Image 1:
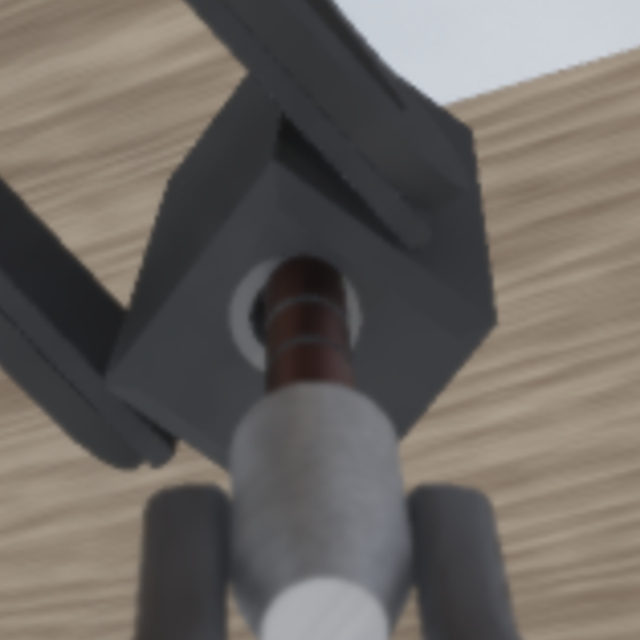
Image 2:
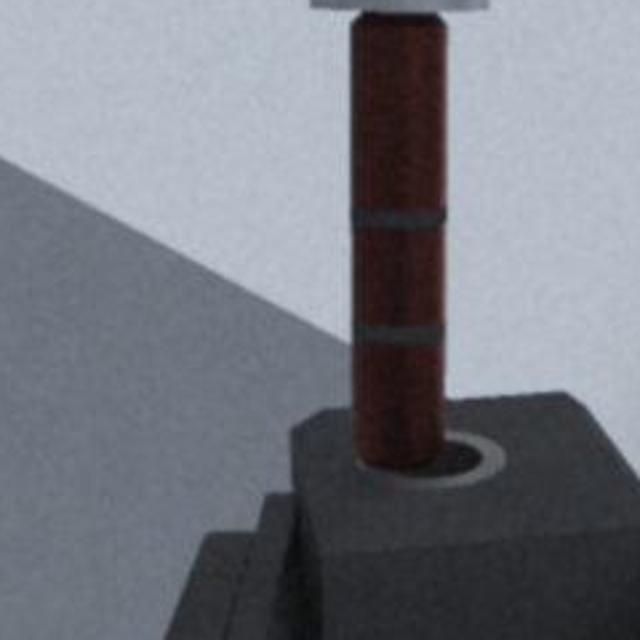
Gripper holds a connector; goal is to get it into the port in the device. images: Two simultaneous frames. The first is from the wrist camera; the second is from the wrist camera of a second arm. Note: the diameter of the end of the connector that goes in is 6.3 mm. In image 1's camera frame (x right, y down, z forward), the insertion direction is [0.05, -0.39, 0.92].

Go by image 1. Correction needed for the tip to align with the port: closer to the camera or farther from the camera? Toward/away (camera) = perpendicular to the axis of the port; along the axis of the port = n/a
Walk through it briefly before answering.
Image 1: tip at [304, 288], port at [295, 317]
Image 2: tip at [398, 462], port at [431, 458]
Let g be the gap along the axis, d the offset away from image 1's camera, and s the offset to the right in image 1
s ≈ 0.5 mm
In image 1 it looks -2.3 mm out along the axis: 0.31 g + 0.95 d = -2.3
In image 2 it looks -0.2 mm out along the axis: 0.92 g + 0.25 d + 0.29 s = -0.2
Solving: g = 0.3 mm, d = -2.5 mm
So: farther
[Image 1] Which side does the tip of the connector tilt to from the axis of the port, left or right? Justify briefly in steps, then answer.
Tip at [304, 288]
50 mm back along its center line: [323, 608]
If it were straight, that would be at [278, 542]
The difference has a component of 52.5 px right
At about 16.82 px/mm, that's 52.5 / 16.82 = 3.1 mm
Its rear end leans asin(3.1 / 50) = 4° that way, so its tip points left
So: left
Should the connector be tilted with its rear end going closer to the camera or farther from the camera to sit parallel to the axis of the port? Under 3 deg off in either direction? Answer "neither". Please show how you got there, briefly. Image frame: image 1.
Tip at [304, 288]
50 mm back along its center line: [323, 608]
If it were straight, that would be at [278, 542]
The difference has a component of 62.3 px farther from the camera
At about 15.36 px/mm, that's 62.3 / 15.36 = 4.1 mm
Its rear end leans asin(4.1 / 50) = 5° that way, so its tip points closer to the camera
So: closer
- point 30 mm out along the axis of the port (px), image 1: [279, 456]
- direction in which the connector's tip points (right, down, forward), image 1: [0.00, -0.47, 0.88]
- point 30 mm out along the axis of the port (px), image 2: [424, 15]
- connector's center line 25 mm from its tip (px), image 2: [398, 88]
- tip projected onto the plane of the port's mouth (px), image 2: [398, 466]
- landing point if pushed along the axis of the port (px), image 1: [304, 287]
